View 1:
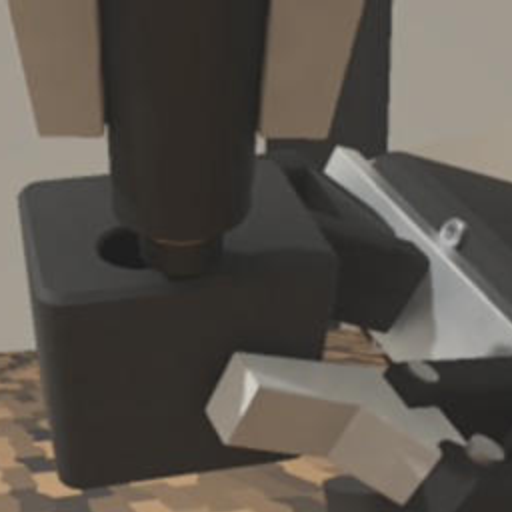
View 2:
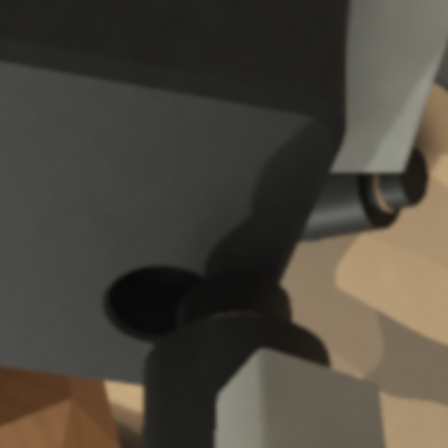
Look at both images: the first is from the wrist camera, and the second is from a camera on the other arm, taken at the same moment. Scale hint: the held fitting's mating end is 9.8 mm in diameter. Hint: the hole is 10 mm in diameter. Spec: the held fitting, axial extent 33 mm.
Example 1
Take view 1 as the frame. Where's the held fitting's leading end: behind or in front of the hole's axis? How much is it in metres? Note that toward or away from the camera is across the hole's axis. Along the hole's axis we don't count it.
In front, 0.005 m

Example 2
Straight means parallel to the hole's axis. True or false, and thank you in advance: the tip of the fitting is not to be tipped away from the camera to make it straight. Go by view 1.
True

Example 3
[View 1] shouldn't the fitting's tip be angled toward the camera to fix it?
yes
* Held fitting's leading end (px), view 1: (181, 252)
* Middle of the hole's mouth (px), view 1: (139, 245)
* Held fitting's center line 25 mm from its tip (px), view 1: (182, 25)
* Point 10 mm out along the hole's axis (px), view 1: (138, 166)
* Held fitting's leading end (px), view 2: (234, 305)
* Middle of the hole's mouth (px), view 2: (162, 307)
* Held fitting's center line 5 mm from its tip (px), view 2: (235, 354)
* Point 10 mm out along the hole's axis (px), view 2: (156, 400)
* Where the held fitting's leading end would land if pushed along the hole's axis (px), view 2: (235, 288)
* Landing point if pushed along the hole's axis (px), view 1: (180, 266)
